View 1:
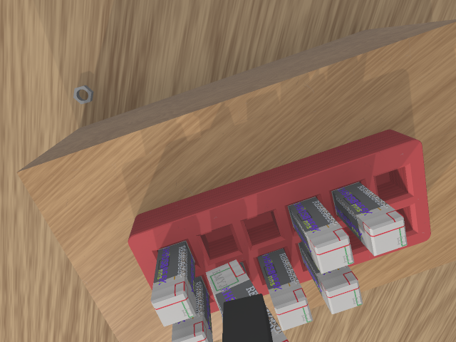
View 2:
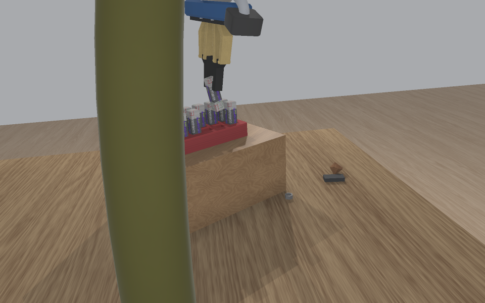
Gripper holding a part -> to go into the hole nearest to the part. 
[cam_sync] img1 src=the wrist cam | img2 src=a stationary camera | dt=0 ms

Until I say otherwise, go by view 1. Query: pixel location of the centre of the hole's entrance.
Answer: (219, 245)
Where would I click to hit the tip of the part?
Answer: (225, 277)
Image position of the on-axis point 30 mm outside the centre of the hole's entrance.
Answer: (225, 281)
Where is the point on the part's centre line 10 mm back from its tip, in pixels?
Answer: (232, 291)
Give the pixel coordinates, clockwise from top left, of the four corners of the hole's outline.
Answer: (200, 237), (229, 227), (239, 252), (210, 262)
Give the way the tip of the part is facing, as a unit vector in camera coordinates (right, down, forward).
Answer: [-0.30, -0.28, 0.91]
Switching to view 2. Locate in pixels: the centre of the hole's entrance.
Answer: (219, 125)
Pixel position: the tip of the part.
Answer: (218, 109)
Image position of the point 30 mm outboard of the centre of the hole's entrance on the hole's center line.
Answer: (218, 108)
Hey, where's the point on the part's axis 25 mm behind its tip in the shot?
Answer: (214, 95)
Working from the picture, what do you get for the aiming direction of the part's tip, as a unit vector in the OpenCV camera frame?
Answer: [0.22, 0.86, 0.46]
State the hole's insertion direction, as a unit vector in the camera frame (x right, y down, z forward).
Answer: [0.05, 0.93, 0.36]
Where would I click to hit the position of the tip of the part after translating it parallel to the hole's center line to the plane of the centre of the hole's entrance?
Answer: (219, 125)
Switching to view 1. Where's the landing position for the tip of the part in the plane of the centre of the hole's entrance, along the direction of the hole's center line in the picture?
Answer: (219, 245)
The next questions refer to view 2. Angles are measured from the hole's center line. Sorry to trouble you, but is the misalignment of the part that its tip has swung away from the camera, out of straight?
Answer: Yes
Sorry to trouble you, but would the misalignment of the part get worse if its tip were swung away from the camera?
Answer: Yes
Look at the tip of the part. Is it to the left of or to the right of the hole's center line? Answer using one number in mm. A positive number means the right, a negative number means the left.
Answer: 0.0
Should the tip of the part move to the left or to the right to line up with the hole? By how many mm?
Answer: 0.0 mm
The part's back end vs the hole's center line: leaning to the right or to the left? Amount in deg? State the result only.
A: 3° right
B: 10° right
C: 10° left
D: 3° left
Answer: C
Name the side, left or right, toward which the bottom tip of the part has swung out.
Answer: right
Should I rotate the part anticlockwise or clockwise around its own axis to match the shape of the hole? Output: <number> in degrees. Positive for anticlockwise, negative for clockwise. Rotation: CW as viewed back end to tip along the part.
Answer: +3
